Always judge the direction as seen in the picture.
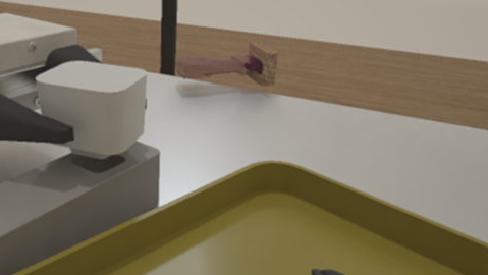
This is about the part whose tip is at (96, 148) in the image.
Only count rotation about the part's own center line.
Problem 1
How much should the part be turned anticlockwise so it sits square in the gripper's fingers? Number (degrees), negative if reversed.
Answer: -18
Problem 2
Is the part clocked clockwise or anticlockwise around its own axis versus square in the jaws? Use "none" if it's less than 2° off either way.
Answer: anticlockwise
